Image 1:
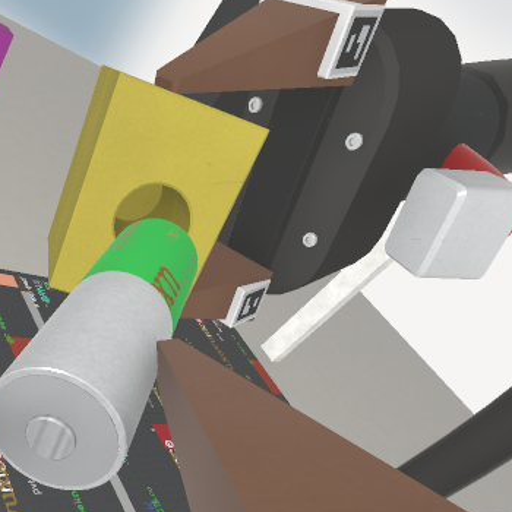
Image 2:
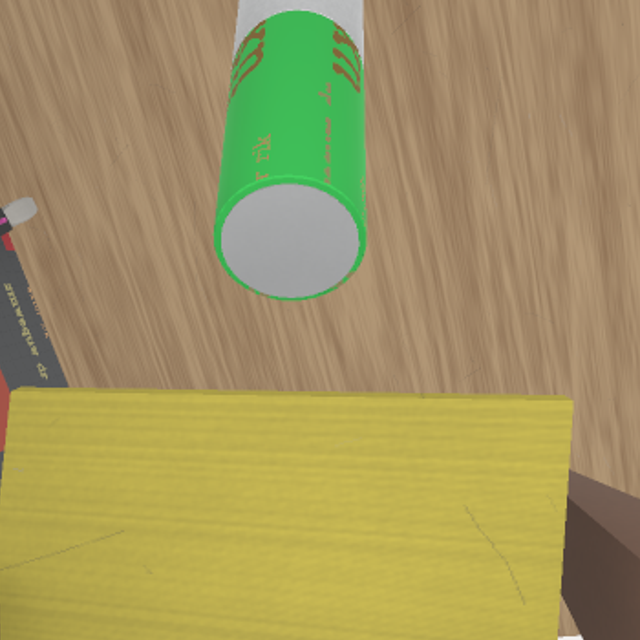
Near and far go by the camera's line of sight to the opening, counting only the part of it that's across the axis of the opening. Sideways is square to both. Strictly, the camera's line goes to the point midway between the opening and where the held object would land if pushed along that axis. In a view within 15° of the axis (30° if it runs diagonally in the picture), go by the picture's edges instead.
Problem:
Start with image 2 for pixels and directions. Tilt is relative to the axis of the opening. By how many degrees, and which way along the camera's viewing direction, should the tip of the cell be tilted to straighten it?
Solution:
20.9° away from the camera

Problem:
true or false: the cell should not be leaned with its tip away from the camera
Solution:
false

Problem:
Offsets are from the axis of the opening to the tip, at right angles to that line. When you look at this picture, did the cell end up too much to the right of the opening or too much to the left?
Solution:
left

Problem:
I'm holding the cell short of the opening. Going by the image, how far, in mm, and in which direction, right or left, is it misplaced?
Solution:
1.3 mm, left

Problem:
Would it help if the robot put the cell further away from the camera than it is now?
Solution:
No

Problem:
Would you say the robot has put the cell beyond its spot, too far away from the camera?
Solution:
Yes

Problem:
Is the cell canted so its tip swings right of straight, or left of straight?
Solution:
Right
